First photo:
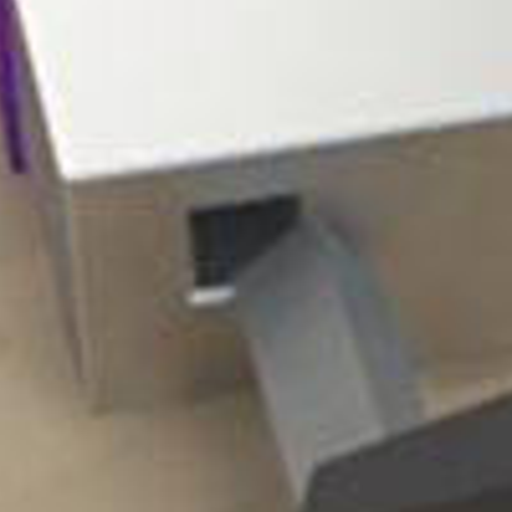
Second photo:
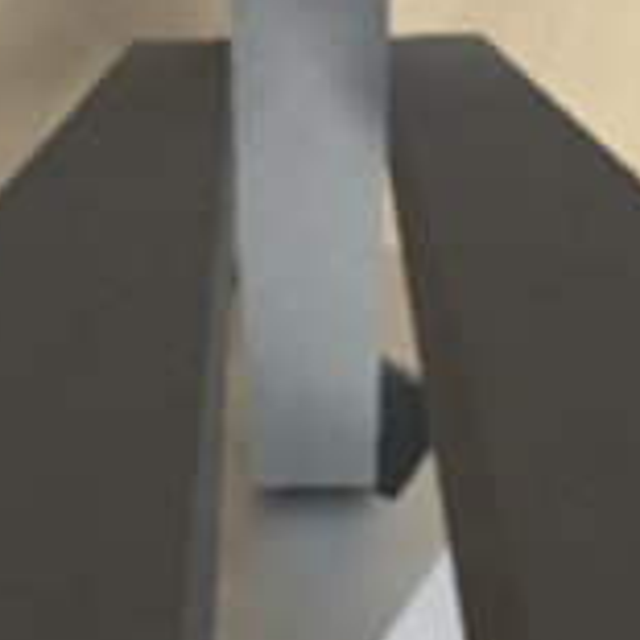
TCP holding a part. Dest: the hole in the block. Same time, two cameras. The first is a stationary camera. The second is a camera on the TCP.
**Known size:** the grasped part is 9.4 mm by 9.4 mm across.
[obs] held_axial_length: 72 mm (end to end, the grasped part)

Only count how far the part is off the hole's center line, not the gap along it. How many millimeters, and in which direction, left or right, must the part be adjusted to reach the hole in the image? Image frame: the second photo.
5.0 mm, right

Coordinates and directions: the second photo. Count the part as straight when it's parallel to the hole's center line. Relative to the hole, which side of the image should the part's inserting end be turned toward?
Right

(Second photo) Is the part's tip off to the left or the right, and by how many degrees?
The left, 3°

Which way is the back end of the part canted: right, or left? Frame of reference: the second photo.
It's canted right.

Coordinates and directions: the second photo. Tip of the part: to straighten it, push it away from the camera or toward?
Toward

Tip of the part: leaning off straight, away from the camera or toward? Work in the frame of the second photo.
Away

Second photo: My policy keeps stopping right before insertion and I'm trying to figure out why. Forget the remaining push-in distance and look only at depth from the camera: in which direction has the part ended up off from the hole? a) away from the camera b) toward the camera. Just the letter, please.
b

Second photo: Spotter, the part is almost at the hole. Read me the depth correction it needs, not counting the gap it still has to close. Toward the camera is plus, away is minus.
-1.7 mm
